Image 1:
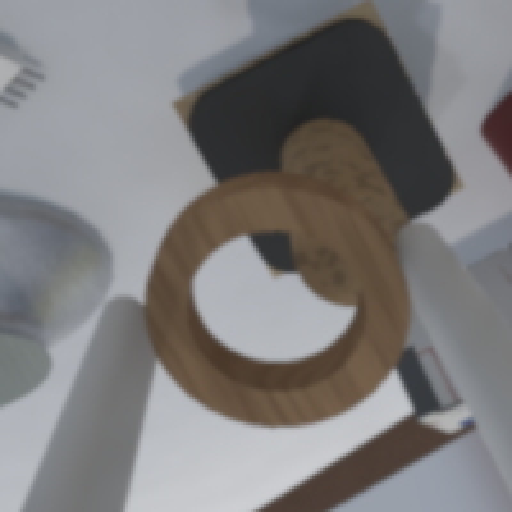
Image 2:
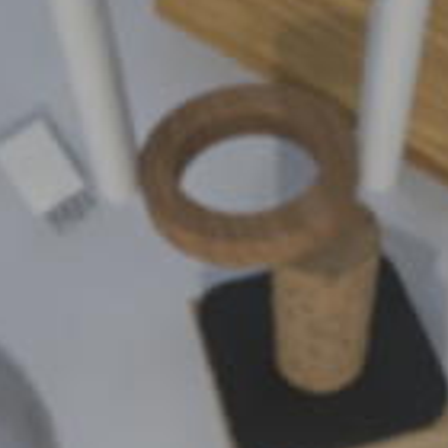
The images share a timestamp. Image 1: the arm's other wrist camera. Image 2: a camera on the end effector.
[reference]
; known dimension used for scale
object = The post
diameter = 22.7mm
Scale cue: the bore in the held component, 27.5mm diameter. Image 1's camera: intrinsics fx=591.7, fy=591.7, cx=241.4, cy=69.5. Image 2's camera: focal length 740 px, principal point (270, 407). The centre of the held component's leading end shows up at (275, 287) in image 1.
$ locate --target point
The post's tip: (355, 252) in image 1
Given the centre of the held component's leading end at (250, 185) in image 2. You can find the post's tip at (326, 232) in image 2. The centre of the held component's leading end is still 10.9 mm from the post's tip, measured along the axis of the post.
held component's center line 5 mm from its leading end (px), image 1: (275, 305)
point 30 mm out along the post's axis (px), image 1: (394, 366)
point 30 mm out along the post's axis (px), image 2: (331, 111)
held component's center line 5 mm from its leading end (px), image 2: (248, 165)
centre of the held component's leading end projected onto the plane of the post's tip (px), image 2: (253, 224)
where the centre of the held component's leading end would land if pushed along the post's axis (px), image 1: (273, 254)
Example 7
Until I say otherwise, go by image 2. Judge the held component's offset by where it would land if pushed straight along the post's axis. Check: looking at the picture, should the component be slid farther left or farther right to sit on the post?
Farther right
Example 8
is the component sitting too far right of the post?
no
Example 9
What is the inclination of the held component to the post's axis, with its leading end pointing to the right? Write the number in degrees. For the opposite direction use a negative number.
2
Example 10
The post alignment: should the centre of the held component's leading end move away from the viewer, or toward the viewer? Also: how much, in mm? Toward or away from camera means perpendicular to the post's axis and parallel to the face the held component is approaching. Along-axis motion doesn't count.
2.7 mm toward
